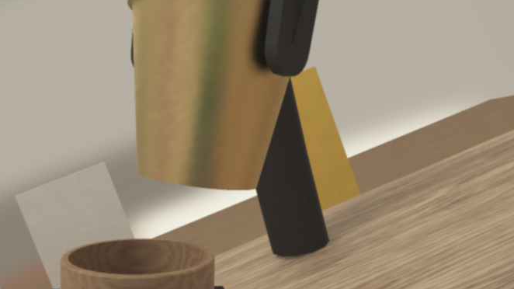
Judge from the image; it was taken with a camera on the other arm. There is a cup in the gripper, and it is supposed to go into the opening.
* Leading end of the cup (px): (196, 178)
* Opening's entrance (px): (138, 254)
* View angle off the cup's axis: 83.1°
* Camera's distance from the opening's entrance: 13.2 cm
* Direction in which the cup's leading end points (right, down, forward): [-0.12, 0.99, 0.11]
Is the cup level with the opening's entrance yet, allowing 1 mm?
No
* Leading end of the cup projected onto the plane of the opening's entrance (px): (195, 245)
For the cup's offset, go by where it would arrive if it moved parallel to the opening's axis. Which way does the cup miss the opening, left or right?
right
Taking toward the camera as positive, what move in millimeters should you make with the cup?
11.3 mm
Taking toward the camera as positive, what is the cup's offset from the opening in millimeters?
-11.3 mm
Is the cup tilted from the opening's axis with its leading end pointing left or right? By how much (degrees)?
6.7° left
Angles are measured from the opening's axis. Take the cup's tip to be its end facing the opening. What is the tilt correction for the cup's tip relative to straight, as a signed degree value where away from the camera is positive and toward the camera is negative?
-3.4°
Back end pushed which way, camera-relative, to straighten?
Away from the camera.
